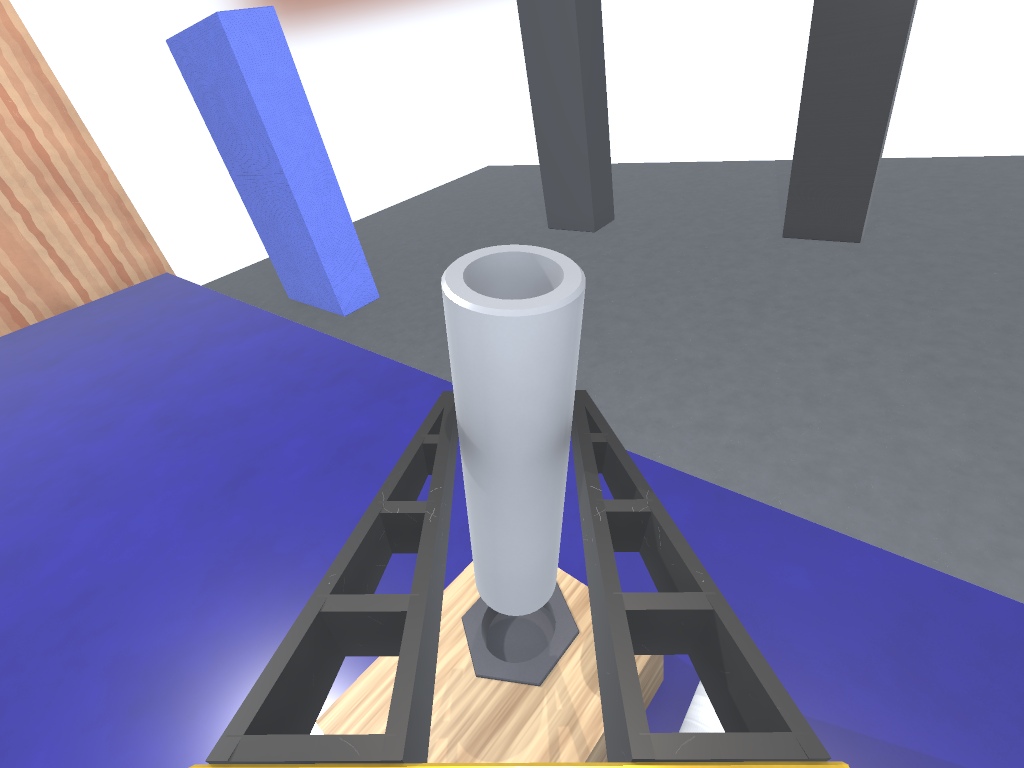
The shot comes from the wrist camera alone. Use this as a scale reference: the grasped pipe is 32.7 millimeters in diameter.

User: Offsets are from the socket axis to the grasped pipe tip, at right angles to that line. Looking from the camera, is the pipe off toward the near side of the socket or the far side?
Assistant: Near side
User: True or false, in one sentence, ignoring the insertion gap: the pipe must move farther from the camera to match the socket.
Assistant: True, it must move farther from the camera.
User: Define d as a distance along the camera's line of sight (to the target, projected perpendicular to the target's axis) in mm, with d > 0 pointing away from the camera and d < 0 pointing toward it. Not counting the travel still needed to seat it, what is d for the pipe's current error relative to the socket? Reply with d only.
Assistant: -4
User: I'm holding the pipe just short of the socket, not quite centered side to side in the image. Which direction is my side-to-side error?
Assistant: Rightward.
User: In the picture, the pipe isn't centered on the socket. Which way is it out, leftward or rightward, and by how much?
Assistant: Rightward, 5 mm
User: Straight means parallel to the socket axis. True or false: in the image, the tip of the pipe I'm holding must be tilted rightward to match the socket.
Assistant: True
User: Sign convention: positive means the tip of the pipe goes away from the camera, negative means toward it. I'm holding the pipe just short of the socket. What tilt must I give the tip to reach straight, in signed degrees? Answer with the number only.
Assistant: -8
